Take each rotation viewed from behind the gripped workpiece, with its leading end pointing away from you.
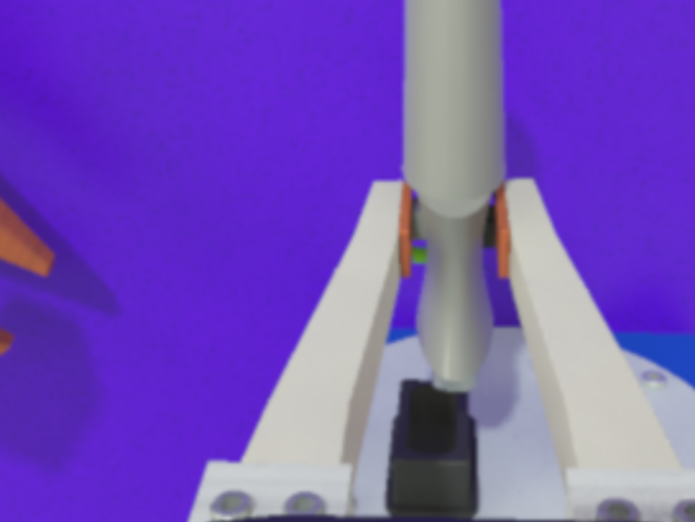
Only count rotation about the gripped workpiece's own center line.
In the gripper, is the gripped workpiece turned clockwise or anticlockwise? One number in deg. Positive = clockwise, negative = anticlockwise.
0

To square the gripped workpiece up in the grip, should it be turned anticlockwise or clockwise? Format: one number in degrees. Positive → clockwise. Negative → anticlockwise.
0

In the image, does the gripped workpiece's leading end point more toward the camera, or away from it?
Away
